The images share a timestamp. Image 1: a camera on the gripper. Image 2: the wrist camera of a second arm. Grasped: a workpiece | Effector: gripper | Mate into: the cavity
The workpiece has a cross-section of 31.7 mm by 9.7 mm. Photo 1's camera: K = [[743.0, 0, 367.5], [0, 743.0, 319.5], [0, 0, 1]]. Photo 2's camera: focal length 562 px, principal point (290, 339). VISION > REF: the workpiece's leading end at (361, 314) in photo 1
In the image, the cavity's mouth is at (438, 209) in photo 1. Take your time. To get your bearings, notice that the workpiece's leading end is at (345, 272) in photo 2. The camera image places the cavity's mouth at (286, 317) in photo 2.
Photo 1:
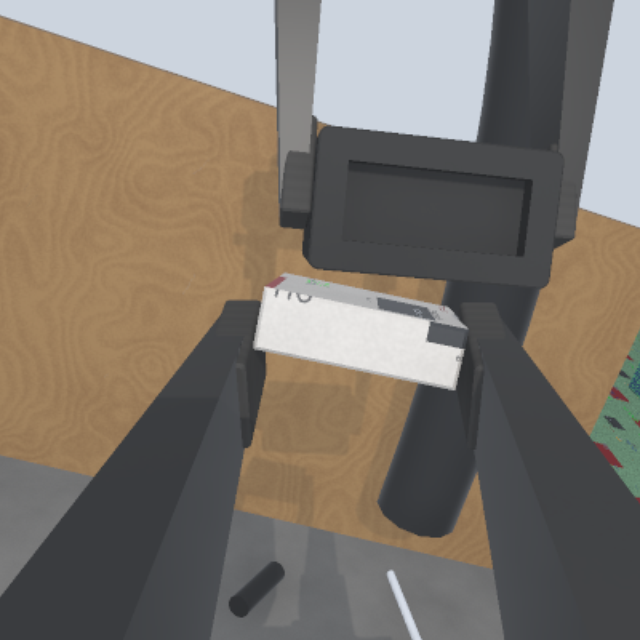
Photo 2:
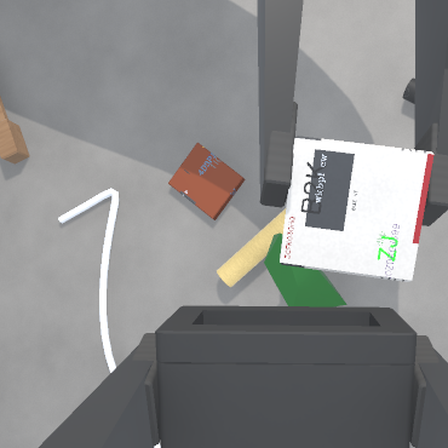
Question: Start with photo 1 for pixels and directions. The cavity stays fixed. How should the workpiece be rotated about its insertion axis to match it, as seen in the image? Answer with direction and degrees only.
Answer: counterclockwise 6 degrees
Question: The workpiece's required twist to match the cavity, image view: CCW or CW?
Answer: CCW
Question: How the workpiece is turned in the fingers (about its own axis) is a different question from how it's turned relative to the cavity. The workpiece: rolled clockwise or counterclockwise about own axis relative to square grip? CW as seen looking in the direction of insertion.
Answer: Clockwise
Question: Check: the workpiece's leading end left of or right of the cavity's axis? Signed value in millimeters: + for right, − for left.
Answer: -16.3
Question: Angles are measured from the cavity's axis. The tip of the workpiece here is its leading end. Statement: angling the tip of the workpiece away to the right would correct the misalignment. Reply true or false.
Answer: false
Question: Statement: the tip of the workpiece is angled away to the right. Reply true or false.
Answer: true
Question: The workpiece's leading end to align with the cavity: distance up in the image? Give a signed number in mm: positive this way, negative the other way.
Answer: 20.0
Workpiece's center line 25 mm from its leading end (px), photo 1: (360, 334)
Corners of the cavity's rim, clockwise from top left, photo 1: (348, 159), (533, 179), (523, 257), (341, 240)
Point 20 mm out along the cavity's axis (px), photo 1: (463, 207)
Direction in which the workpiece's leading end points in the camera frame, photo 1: [0.00, -0.14, 0.99]
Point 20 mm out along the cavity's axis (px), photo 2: (287, 221)
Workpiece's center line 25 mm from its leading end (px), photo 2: (360, 166)
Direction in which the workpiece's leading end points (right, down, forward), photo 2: [-0.13, 0.97, 0.21]
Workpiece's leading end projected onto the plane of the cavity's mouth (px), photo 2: (344, 301)
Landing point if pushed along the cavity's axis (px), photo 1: (357, 310)
